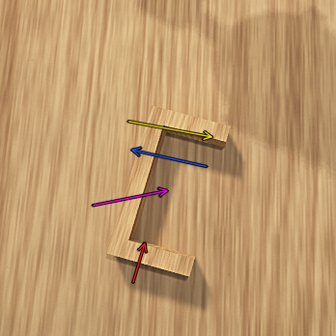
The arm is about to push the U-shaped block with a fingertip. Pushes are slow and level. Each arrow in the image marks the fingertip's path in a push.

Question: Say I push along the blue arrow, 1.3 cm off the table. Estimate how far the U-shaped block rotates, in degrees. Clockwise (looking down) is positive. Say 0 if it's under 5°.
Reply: -20
